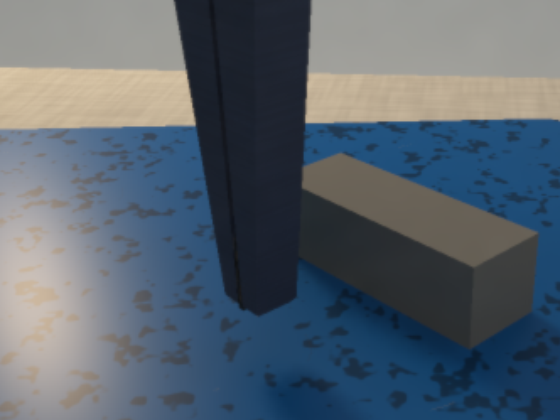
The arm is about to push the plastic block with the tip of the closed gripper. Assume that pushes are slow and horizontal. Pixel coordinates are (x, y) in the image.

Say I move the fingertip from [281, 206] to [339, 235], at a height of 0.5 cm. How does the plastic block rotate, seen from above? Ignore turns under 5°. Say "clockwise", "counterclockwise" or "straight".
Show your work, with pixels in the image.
In the image, it goes mostly right.
The center of mass is at [398, 240]. Projected to the push's height, it's at [397, 264].
The push's line passes through the center of mass.
Pushing right, through the center of mass, slides it with almost no turn.
Answer: straight
